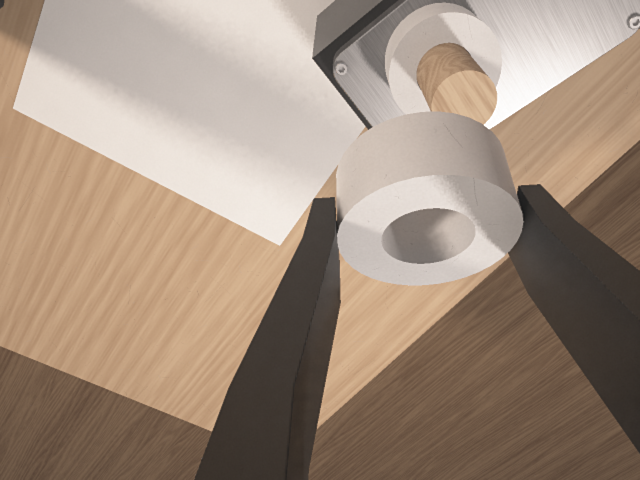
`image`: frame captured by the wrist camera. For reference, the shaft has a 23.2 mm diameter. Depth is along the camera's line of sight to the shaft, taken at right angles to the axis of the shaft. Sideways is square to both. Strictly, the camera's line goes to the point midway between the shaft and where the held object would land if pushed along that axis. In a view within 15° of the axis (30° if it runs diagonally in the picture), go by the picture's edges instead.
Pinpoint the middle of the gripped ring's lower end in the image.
[418, 176]
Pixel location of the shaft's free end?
[464, 103]
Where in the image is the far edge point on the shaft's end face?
[475, 130]
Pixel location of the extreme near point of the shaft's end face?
[452, 74]
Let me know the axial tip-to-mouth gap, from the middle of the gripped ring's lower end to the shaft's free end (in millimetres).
50
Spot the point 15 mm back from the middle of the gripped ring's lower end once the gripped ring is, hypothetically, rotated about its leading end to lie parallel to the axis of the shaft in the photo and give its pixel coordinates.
[427, 203]
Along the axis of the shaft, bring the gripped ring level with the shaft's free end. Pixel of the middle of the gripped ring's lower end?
[399, 113]
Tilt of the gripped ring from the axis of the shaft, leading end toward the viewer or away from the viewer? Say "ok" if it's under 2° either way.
Toward
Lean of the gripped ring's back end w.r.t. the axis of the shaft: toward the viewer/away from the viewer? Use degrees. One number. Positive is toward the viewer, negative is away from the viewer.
-17
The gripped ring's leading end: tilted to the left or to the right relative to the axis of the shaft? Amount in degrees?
9° right
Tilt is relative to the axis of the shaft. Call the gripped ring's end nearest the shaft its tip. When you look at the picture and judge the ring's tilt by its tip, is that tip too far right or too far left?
The tip is too far right.
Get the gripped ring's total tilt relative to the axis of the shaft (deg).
19
